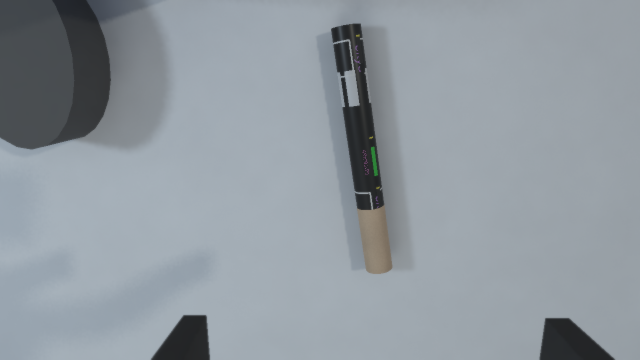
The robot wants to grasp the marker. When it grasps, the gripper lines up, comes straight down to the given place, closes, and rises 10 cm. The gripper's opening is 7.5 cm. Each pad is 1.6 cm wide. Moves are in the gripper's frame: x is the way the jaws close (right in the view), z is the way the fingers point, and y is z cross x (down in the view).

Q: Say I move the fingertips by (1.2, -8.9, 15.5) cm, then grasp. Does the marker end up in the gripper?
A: Yes
